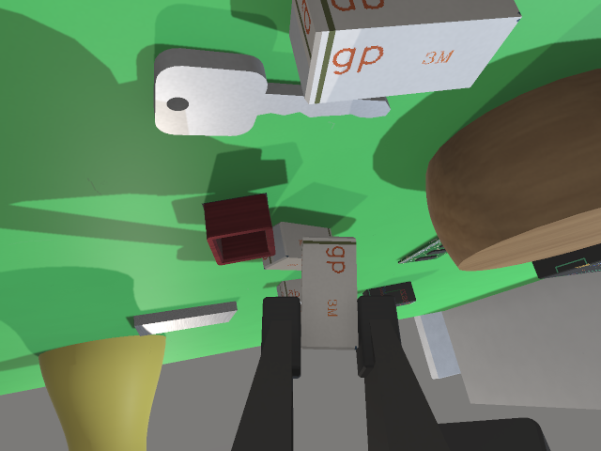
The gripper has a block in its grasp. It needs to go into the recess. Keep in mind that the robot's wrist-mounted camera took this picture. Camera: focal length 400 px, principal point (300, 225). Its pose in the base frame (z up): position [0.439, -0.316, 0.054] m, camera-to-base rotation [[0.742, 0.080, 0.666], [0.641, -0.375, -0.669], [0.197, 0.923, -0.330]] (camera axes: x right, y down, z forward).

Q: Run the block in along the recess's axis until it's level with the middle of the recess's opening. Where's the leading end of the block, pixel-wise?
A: (320, 216)
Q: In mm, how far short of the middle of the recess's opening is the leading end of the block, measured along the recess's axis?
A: 9.1 mm
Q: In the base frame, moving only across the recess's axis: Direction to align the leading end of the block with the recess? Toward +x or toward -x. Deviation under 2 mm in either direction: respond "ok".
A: -x
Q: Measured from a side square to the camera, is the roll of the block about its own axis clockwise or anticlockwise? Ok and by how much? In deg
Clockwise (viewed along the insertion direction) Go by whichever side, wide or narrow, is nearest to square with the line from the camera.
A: 5° clockwise
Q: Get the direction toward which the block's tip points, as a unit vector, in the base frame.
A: [0.13, 0.18, -0.97]
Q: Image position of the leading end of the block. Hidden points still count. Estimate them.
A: (327, 242)
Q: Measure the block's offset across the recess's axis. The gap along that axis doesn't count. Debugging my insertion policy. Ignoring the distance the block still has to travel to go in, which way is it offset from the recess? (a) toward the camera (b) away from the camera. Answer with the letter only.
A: a
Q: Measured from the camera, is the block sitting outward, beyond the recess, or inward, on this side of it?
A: Inward
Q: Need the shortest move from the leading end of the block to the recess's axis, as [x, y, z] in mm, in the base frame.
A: [-12.5, -24.2, 2.0]
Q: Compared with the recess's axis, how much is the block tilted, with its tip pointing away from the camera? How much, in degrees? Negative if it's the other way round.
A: -13
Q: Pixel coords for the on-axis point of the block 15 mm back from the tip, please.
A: (327, 293)
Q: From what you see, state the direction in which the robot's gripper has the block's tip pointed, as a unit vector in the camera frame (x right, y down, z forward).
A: [0.02, -0.96, 0.29]
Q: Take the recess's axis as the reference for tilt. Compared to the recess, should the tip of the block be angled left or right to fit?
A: Left.
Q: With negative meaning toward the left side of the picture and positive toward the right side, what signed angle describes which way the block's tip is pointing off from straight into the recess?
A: +13°
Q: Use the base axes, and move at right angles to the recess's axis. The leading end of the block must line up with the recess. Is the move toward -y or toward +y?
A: -y
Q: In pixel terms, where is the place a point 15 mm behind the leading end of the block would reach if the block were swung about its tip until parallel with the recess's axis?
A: (340, 289)
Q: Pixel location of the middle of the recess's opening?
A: (243, 247)
